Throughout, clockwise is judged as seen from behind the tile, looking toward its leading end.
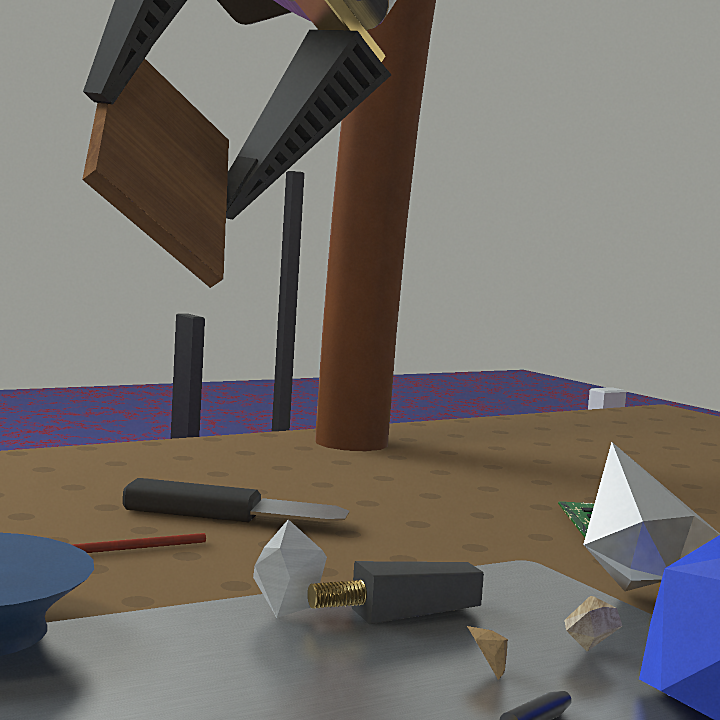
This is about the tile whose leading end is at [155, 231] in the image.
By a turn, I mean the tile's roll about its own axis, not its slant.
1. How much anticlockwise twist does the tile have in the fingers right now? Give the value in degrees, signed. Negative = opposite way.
-5
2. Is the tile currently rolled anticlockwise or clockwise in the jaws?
Clockwise
